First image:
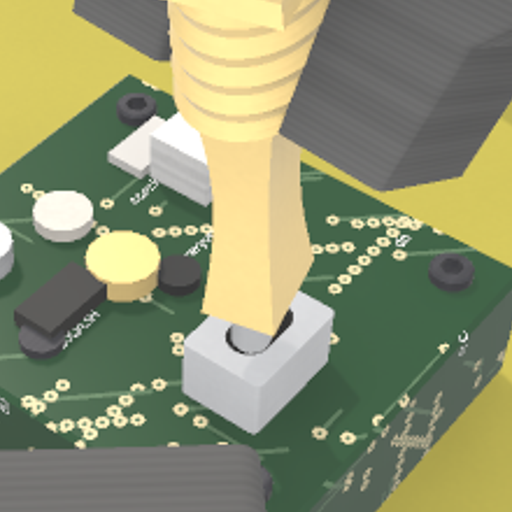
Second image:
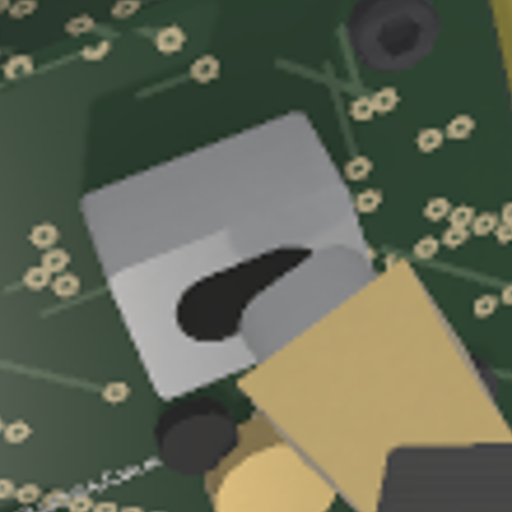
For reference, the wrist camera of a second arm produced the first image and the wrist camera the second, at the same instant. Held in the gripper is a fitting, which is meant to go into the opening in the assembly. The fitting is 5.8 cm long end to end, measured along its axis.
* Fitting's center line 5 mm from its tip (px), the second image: (346, 355)
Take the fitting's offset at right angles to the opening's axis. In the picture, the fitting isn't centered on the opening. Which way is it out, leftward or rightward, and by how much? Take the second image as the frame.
Rightward, 2 mm
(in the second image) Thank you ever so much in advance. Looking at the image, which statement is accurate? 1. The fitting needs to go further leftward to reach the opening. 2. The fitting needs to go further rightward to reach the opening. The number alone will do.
1
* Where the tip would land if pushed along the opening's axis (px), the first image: (257, 346)
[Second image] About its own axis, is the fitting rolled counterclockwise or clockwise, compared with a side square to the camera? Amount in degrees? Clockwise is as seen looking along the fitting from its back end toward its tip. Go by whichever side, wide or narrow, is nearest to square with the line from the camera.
Clockwise, 0.2°
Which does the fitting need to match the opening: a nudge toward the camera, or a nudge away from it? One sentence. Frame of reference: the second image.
It needs a nudge away from the camera.
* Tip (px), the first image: (259, 324)
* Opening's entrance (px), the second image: (250, 294)
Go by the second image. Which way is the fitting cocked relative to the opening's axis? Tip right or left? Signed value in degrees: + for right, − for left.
-6.9
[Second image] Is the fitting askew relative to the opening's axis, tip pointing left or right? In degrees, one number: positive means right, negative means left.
-6.9
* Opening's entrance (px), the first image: (259, 327)
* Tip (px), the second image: (301, 295)
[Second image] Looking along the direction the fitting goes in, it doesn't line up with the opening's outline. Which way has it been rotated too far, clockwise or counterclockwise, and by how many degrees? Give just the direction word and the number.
counterclockwise 12.9
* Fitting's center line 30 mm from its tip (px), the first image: (255, 81)
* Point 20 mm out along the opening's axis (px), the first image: (274, 162)
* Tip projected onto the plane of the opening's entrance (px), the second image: (283, 260)
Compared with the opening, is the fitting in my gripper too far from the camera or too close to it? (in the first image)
It's too close to the camera.
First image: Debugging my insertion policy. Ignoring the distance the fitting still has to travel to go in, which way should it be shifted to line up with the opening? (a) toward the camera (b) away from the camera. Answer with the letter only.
b
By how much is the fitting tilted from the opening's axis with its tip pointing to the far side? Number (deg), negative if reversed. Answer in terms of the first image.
5.9
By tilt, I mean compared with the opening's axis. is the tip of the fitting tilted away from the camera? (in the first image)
yes
